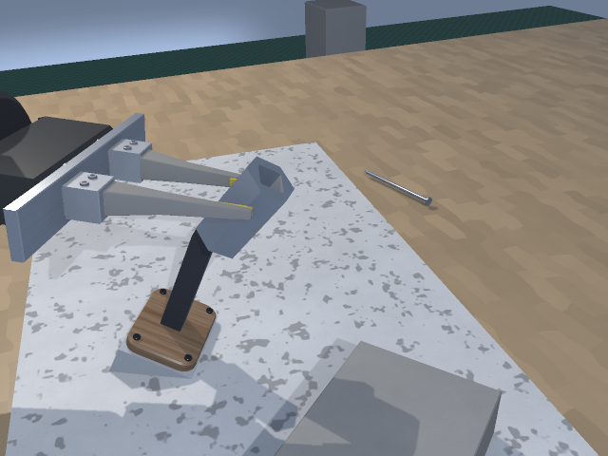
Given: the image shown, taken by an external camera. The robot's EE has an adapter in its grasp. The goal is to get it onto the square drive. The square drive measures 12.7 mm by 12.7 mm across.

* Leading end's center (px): (219, 237)
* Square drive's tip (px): (205, 235)
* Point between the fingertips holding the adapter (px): (259, 199)
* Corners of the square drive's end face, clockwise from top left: (198, 224), (219, 234), (213, 246), (191, 236)
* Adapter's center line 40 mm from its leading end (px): (263, 187)
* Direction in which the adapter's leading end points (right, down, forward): [-0.59, 0.59, 0.55]
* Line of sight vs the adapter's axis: 51°
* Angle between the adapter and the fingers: 123°
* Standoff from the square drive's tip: 12 mm
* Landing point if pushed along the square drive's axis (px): (212, 254)
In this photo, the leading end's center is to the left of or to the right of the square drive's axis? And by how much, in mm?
Right, 7 mm
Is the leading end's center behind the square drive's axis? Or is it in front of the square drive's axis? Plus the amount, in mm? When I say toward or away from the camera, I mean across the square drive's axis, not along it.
In front, 14 mm
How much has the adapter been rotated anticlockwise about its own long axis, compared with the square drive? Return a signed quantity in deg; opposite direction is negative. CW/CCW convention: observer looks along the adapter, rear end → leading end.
23
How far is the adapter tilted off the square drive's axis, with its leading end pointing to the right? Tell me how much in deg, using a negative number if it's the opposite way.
-15
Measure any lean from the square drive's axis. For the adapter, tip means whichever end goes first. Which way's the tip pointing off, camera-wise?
Away from the camera.
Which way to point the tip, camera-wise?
Toward the camera.
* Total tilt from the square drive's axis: 16°
